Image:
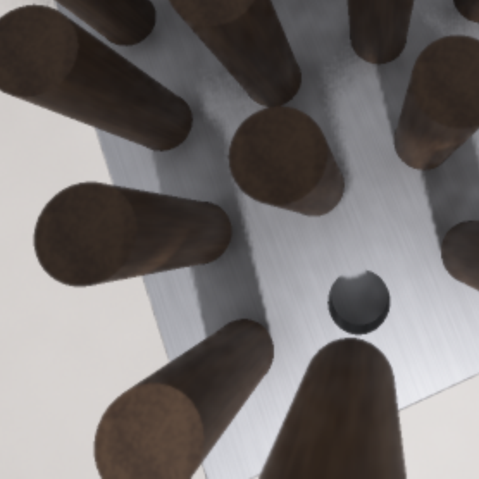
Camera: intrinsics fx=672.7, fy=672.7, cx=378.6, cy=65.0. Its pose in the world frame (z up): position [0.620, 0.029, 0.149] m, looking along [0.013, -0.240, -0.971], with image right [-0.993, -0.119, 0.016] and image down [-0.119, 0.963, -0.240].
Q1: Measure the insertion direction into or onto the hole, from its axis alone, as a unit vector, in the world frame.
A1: [0.00, 0.00, -1.00]

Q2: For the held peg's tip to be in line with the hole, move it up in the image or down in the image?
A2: Up

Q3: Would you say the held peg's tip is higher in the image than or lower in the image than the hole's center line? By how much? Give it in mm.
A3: Lower, 6 mm

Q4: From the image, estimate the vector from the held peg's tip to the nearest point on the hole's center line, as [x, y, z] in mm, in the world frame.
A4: [0.1, -6.1, 0.0]
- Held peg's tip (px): (349,386)
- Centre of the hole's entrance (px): (359,301)
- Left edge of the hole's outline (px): (327,301)
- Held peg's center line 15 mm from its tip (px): (343,423)
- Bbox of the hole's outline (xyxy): [327, 268, 390, 334]
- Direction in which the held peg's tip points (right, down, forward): [-0.01, 0.22, 0.98]
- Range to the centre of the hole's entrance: 13.2 cm

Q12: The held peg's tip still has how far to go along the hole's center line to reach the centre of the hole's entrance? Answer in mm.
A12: Hard to tell from nearly end-on: roughly 36 to 50 mm. A side view would help.
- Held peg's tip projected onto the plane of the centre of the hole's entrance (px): (355,336)
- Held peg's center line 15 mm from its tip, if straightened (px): (345,419)
